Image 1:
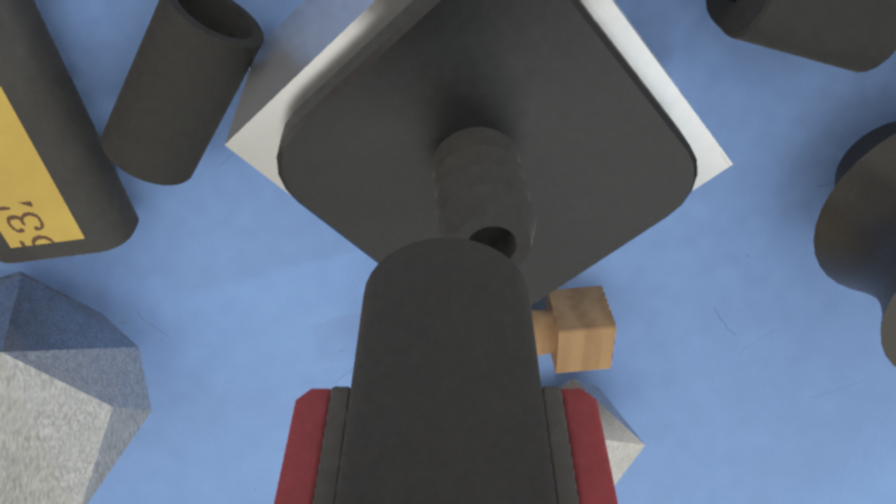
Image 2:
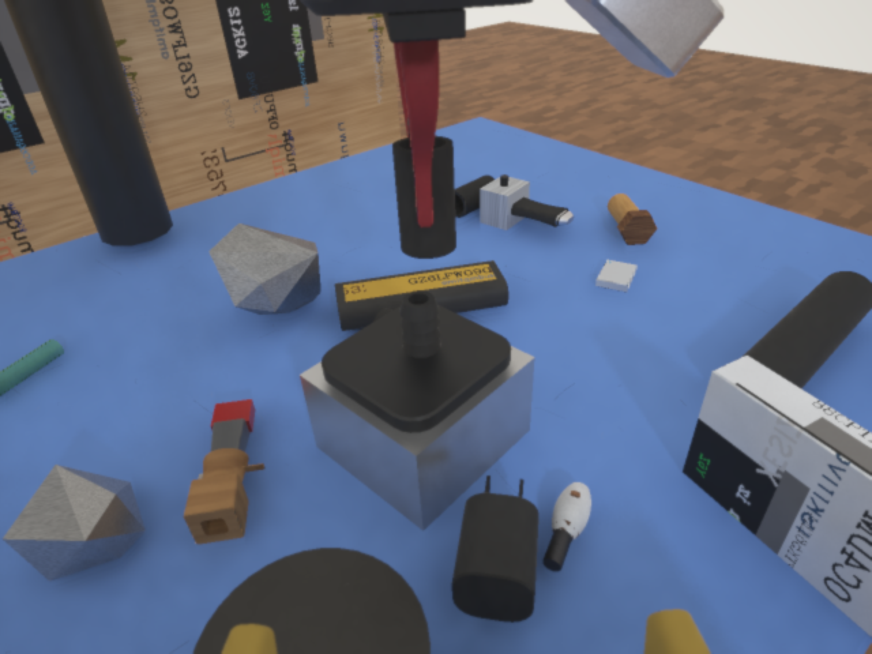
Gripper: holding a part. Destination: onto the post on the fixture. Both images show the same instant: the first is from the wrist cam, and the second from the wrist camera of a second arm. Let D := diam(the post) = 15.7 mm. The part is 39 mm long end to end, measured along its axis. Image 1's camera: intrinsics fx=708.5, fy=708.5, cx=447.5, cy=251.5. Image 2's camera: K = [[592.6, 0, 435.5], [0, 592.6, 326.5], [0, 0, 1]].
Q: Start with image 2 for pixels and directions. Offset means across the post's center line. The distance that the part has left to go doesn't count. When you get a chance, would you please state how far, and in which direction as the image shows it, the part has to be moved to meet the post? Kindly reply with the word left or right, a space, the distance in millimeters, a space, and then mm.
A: left 5 mm

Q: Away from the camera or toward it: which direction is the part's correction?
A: Toward the camera.

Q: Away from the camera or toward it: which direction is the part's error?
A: Away from the camera.

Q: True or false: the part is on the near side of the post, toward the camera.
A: False

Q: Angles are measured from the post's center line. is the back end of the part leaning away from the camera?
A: yes

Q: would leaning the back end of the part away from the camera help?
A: no
